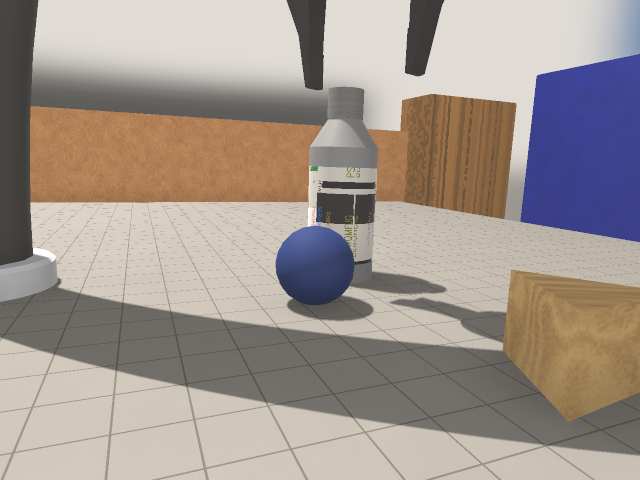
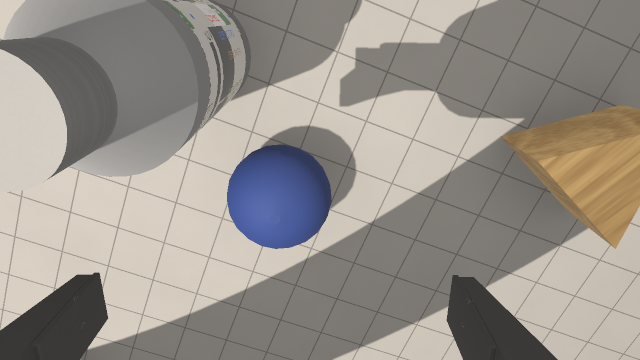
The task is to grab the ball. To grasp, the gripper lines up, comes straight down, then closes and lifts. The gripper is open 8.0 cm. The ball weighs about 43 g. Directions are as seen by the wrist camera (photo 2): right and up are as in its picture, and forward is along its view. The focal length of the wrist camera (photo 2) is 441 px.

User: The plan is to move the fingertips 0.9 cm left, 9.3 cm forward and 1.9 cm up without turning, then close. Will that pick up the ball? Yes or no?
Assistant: No
